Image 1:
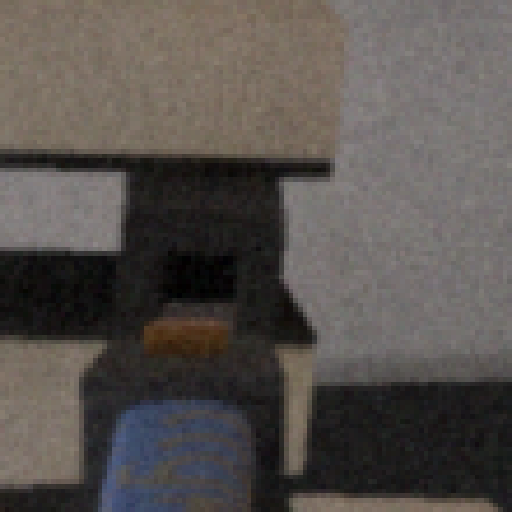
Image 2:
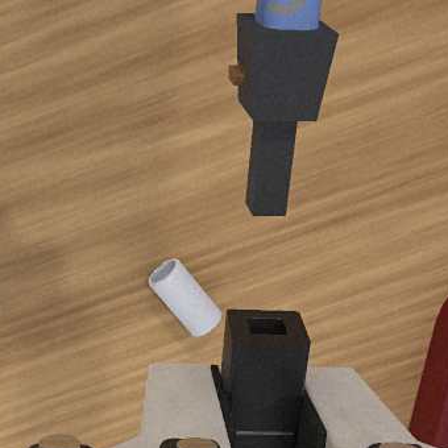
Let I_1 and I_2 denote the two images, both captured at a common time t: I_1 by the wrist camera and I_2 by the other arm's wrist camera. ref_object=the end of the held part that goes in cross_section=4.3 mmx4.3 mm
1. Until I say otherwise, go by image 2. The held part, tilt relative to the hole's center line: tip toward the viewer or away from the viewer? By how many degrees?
Away, 2°
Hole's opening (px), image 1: [198, 292]
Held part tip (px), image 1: [200, 337]
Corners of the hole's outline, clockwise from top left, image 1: [163, 252], [240, 257], [233, 332], [156, 326]
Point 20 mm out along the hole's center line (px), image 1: [199, 390]
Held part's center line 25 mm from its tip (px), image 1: [181, 477]
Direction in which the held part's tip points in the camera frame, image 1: [0.13, -0.38, 0.92]
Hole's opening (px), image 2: [267, 326]
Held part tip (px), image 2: [265, 210]
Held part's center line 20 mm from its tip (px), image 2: [283, 44]
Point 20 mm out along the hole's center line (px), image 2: [283, 180]
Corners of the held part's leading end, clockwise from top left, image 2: [245, 204], [277, 203], [285, 216], [252, 216]
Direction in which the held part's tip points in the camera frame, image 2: [-0.05, 0.85, 0.53]
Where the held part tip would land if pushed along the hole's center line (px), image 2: [252, 326]
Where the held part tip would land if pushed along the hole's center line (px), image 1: [199, 262]
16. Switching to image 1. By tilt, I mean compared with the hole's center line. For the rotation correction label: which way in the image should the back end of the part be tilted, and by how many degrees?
Right, 2°
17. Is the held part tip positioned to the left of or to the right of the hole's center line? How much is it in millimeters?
0 mm
